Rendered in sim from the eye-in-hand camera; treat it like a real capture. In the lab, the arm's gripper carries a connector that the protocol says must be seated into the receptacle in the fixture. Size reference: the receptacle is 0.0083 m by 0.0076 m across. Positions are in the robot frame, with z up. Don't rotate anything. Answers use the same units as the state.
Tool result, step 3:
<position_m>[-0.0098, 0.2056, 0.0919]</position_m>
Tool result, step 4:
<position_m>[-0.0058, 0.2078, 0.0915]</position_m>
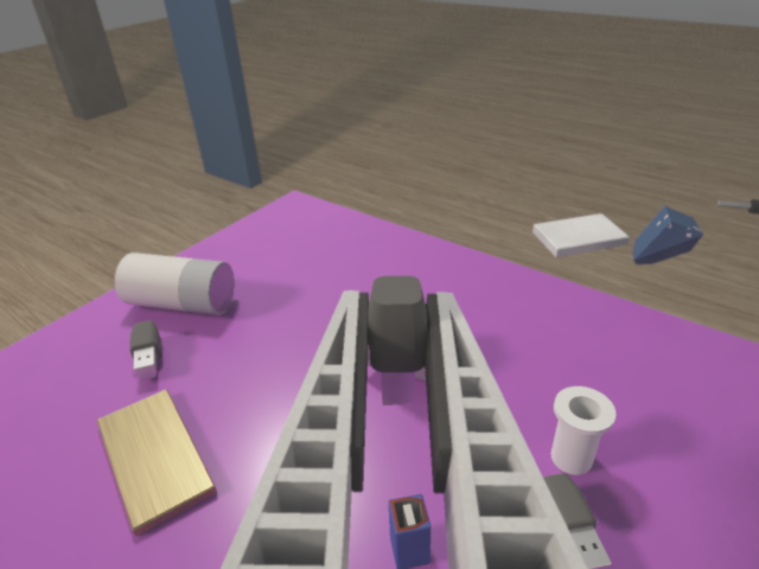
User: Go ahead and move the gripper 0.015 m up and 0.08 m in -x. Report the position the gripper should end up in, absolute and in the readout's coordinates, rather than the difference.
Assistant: [-0.0858, 0.2078, 0.1065]
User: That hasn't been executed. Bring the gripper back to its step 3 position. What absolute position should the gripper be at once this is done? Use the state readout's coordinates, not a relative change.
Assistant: [-0.0098, 0.2056, 0.0919]
